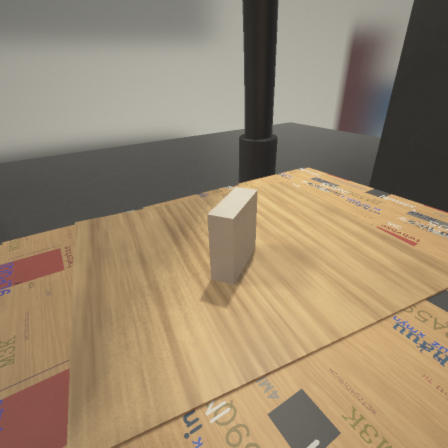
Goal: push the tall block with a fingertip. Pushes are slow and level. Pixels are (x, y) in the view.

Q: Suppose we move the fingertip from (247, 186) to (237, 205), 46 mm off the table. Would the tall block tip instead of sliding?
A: No
